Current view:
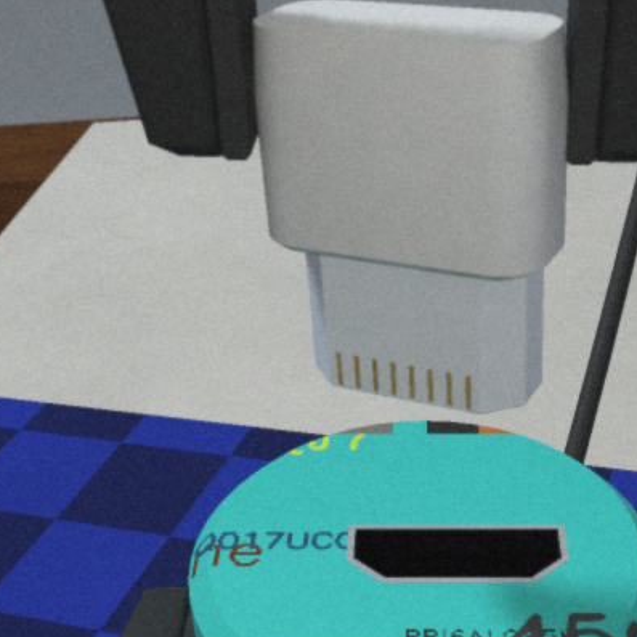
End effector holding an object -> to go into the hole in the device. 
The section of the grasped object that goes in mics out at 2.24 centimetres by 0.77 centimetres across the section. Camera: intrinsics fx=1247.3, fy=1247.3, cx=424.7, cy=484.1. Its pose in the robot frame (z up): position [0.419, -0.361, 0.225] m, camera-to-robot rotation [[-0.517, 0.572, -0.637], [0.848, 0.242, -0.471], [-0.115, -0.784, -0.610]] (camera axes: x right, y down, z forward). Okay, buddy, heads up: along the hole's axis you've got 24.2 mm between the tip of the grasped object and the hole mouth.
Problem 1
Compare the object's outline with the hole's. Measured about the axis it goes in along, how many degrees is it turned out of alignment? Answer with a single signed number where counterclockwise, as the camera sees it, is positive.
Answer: -24 degrees
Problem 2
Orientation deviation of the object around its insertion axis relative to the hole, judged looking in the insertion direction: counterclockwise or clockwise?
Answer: clockwise
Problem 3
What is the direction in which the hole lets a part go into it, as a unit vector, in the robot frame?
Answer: [0.06, -0.09, -0.99]
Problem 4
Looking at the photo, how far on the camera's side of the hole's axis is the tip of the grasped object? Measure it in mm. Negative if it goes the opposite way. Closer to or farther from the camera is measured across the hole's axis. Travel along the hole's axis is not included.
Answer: 3
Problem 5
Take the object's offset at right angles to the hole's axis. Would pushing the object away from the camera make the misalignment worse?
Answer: No
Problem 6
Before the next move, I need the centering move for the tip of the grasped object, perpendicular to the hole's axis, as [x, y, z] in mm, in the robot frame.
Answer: [-4.4, 2.0, -0.5]
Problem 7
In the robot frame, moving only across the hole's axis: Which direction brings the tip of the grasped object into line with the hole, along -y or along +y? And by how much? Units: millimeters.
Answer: +y, 2 mm
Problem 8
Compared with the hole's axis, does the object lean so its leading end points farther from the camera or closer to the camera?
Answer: Closer
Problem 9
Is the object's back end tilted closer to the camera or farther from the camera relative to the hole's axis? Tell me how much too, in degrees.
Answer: Farther, 4°
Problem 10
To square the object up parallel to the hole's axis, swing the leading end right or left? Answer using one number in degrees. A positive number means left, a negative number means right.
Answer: 2
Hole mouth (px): [457, 552]
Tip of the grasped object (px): [420, 383]
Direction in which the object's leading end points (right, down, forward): [0.03, 0.84, 0.55]
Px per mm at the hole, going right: 9.0
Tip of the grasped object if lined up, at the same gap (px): [461, 368]
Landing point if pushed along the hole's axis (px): [420, 569]
